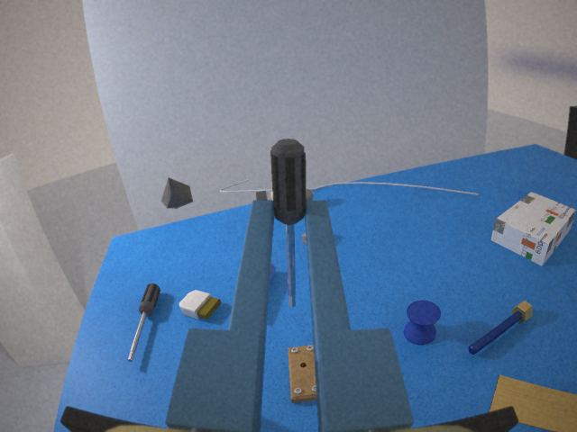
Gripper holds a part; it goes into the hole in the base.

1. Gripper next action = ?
Swing the part's upper end 5° to the left and 3° away from the viewer, pivoting on its tip. Turn it 3° anticlockwise, as seen from its upper end. Shift the part 1 mm to the right and 1 mm toward the viewer. Then push it straight in.

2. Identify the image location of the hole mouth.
(303, 365)

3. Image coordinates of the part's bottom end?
(292, 305)

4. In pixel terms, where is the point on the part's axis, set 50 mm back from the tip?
(290, 239)

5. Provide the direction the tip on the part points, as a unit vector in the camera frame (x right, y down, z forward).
[0.03, 0.86, 0.50]

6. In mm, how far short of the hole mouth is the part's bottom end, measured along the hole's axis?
63 mm

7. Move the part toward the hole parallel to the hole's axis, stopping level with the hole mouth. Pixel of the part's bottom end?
(302, 364)

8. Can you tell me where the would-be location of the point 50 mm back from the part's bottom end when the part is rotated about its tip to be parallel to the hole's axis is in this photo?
(281, 238)

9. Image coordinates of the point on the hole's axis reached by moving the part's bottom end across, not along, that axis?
(293, 306)
